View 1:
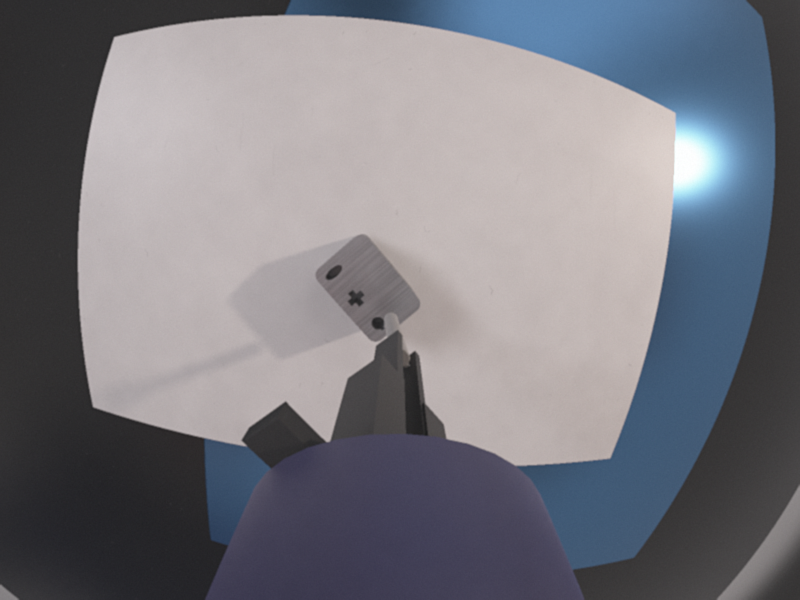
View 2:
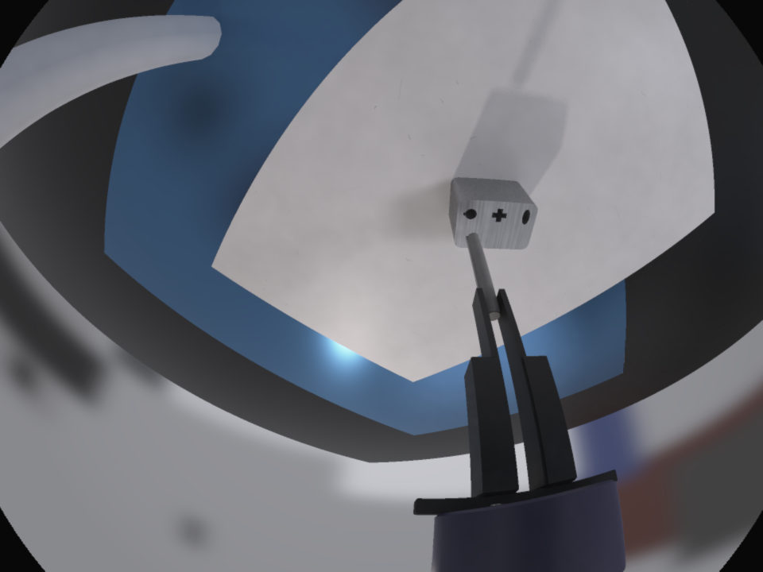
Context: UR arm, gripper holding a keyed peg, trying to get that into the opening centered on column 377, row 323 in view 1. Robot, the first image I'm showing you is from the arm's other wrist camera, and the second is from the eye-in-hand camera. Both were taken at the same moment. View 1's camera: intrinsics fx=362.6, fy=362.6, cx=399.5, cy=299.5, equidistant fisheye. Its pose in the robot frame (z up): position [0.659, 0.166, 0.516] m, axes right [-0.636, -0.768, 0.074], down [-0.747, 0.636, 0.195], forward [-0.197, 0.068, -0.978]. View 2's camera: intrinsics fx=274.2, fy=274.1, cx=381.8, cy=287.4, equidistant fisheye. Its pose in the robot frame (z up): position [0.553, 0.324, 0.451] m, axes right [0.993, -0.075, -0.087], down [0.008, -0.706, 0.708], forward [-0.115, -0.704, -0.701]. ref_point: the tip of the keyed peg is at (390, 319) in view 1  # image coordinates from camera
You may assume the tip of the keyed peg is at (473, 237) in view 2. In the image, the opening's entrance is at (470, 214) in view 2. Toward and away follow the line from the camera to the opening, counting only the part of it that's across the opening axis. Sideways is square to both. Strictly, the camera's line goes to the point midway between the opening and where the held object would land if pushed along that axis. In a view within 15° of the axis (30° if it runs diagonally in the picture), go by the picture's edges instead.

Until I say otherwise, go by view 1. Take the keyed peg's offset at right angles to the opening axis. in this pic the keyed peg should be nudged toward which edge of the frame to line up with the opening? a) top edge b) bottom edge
b
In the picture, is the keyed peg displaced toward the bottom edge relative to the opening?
No
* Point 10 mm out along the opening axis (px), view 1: (378, 326)
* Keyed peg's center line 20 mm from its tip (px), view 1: (392, 326)
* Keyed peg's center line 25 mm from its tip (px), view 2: (478, 256)
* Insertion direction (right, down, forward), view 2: [0.09, -0.71, 0.70]
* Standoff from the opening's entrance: 17.6 mm
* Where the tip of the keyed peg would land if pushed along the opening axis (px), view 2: (469, 225)
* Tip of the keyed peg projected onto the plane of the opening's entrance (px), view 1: (389, 313)
